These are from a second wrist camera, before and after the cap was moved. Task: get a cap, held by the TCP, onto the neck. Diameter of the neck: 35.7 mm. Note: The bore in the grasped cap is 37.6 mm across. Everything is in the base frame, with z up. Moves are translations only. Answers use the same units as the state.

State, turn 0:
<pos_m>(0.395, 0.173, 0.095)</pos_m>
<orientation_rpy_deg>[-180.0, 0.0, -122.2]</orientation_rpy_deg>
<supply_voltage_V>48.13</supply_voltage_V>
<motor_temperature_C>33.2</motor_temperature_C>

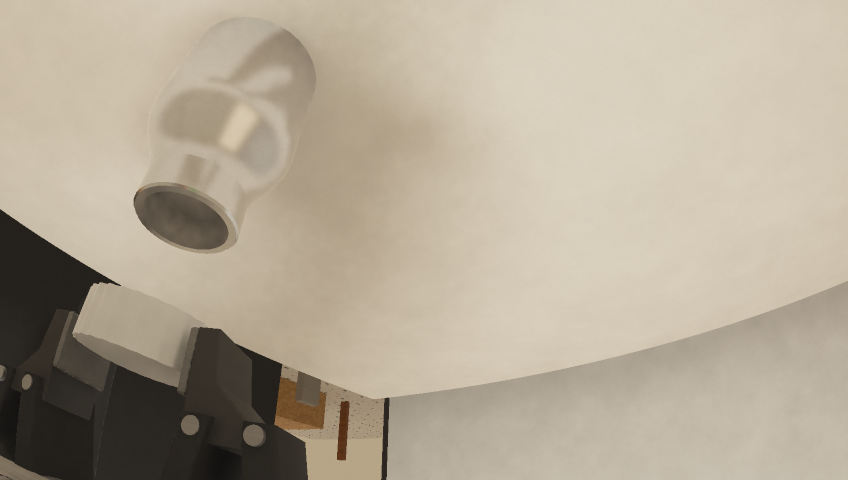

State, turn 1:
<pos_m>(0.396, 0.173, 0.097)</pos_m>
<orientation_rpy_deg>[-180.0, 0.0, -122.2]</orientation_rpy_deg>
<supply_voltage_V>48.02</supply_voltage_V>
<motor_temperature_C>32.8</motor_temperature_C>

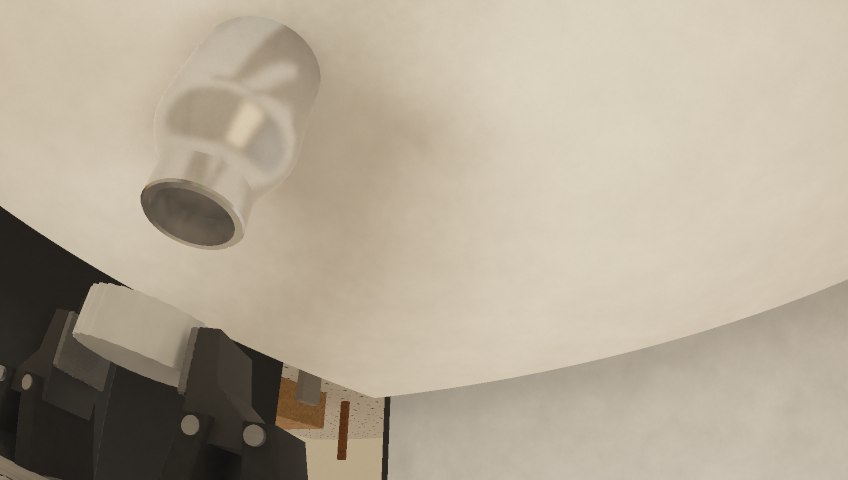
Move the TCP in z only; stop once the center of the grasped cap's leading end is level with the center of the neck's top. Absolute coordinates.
(0.396, 0.173, 0.066)

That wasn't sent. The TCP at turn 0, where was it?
(0.395, 0.173, 0.095)

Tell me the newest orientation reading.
[-180.0, 0.0, -122.2]

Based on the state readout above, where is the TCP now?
(0.396, 0.173, 0.097)
